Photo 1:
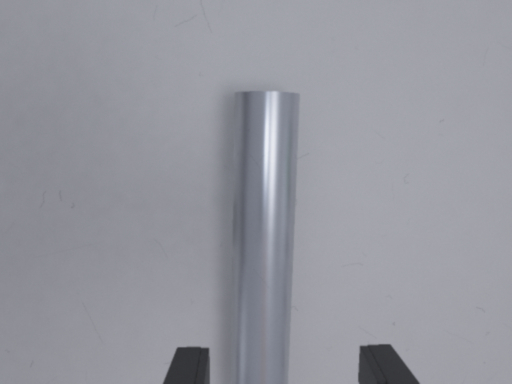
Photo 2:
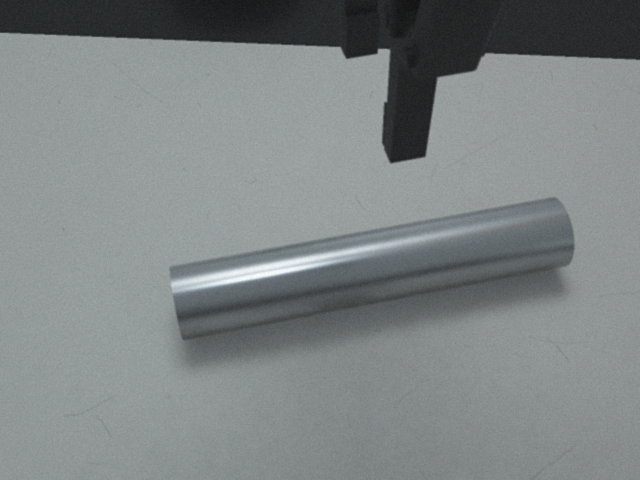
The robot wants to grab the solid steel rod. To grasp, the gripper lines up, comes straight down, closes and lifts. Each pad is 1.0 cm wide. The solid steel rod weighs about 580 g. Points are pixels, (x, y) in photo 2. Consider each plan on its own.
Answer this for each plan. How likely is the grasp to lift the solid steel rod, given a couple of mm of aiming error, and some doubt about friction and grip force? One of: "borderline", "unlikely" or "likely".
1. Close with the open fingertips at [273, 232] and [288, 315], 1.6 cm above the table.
borderline
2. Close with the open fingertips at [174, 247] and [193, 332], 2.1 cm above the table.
unlikely
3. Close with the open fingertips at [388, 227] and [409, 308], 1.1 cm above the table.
likely
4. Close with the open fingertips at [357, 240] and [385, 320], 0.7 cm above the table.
likely
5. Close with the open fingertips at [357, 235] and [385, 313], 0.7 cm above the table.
likely
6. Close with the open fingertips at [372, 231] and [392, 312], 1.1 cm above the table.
likely
